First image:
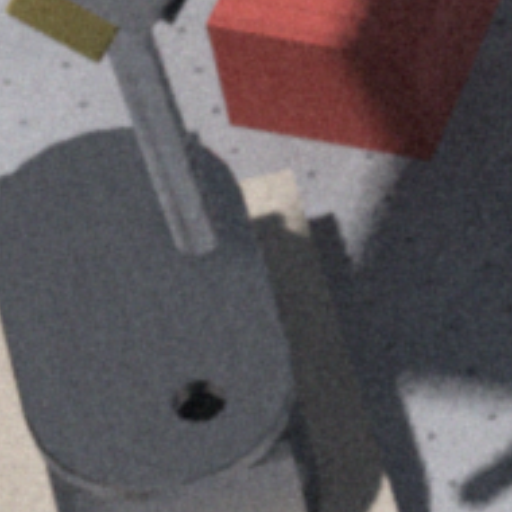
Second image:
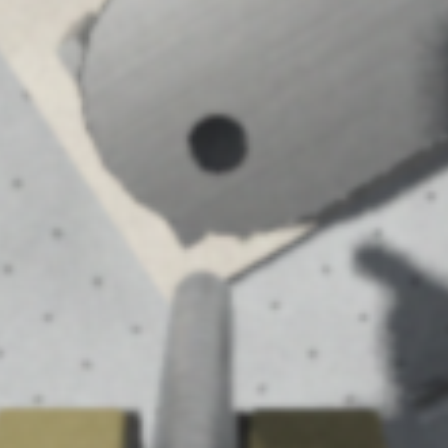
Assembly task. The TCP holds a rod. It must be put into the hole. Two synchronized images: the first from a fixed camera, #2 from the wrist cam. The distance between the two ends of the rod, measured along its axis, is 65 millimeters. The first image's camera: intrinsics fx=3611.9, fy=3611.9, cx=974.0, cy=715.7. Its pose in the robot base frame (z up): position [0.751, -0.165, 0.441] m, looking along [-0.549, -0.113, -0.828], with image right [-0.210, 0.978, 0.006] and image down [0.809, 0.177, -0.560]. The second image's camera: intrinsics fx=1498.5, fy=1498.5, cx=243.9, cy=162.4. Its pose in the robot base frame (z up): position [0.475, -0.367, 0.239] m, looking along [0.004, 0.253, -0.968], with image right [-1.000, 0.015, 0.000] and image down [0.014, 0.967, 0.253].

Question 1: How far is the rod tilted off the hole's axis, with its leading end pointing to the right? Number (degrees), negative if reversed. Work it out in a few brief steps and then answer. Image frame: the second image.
Leading end at (202, 300)
30 mm back along its center line: (194, 408)
If it were straight, that would be at (191, 438)
The difference has a component of 1.0 px to the right
At about 13.48 px/mm, that's 1.0 / 13.48 = 0.1 mm
Its rear end leans asin(0.1 / 30) = 0° that way
Final answer: 0
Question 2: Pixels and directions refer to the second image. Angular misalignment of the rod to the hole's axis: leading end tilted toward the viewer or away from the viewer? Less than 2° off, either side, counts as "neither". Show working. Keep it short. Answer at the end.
If it were straight, the rod would be seen about 20° from end-on
It's seen about 15° from end-on
Its rear end leans 20 - 15 = 5° toward the viewer, so its leading end points away from the viewer
Final answer: Away
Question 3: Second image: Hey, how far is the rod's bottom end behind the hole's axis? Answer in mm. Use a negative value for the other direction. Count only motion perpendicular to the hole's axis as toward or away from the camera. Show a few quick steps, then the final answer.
The second image: leading end at (202, 300), hole at (217, 144)
The first image: leading end at (198, 237), hole at (199, 401)
Let g be the gap along the axis, d the offset away from the second image's camera, and s the offset to the right in the second image
s ≈ -0.4 mm
In the second image it looks 14.7 mm out along the axis: 0.24 g + 0.97 d = 14.7
In the first image it looks 19.3 mm out along the axis: 0.65 g - 0.44 d + 0.62 s = 19.3
Solving: g = 34.5 mm, d = 6.6 mm
Final answer: +6.6
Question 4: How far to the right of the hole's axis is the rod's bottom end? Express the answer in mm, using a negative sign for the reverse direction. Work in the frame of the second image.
-0.4
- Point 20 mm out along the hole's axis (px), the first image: (172, 300)
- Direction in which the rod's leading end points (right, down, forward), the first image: [0.07, 0.58, 0.81]
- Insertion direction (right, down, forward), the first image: [-0.01, 0.56, 0.83]
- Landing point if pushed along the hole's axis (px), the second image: (210, 198)
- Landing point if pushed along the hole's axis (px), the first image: (244, 415)
